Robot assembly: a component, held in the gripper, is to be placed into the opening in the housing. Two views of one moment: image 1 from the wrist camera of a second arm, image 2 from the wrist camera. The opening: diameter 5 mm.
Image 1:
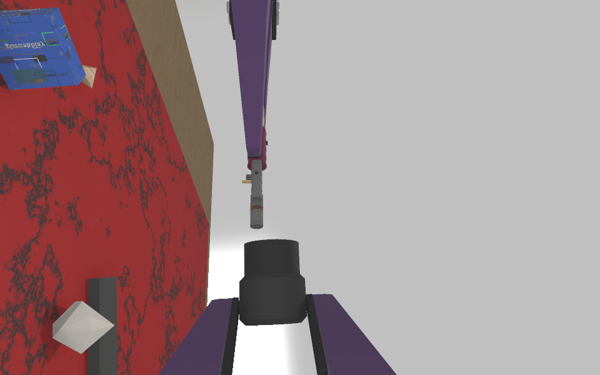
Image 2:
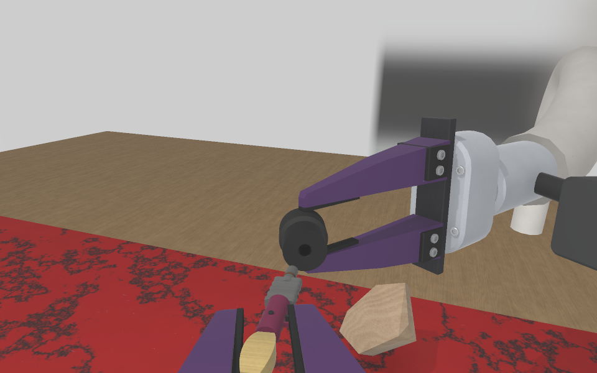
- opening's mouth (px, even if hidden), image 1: (271, 243)
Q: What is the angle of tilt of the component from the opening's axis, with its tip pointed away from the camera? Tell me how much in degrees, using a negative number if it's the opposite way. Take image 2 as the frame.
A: 1
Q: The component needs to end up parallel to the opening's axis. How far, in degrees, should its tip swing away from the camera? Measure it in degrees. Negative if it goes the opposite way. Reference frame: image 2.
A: -1
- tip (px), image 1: (256, 226)
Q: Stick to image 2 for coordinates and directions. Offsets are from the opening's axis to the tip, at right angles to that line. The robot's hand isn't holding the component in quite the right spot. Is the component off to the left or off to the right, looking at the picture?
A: It's off to the left.
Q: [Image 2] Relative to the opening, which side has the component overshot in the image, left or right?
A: Left
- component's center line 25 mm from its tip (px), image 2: (278, 307)
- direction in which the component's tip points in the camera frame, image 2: [0.16, -0.24, 0.96]
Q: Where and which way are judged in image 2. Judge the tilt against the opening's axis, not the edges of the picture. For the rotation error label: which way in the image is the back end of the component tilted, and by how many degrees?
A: Left, 11°
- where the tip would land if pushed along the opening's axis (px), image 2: (292, 262)
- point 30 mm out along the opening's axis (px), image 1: (269, 156)
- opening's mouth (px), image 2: (304, 250)
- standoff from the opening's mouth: 6.8 mm
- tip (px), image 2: (292, 270)
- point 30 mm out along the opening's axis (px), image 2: (309, 290)
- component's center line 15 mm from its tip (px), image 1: (256, 187)
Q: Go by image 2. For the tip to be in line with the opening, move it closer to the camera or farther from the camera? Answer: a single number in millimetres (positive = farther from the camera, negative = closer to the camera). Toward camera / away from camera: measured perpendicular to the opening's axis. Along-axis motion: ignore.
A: -4.5
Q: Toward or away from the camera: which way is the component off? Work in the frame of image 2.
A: Away from the camera
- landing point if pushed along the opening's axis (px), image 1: (256, 246)
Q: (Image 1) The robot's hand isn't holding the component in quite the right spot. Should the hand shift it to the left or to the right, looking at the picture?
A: It should shift it to the right.
